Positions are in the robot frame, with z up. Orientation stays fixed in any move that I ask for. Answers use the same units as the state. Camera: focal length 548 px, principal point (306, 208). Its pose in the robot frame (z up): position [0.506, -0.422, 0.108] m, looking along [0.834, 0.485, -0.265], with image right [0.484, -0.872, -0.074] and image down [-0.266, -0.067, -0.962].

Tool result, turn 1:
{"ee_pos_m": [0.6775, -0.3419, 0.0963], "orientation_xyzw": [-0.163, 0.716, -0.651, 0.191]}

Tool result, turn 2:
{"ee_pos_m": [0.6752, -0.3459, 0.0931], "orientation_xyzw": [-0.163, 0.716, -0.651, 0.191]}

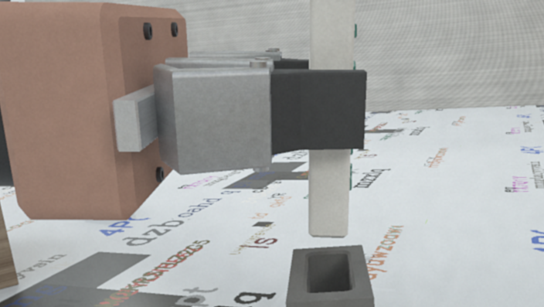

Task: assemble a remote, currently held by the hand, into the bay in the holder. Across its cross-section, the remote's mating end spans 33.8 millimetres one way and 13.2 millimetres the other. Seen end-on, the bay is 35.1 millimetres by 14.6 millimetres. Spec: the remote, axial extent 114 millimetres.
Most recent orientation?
[-0.163, 0.716, -0.651, 0.191]

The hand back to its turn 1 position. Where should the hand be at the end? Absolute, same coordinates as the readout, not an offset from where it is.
[0.6775, -0.3419, 0.0963]

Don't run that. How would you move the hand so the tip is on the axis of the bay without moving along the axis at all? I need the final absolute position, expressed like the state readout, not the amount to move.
[0.6622, -0.3510, 0.0931]

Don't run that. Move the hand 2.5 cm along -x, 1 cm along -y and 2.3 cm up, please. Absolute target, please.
[0.6502, -0.3559, 0.1161]
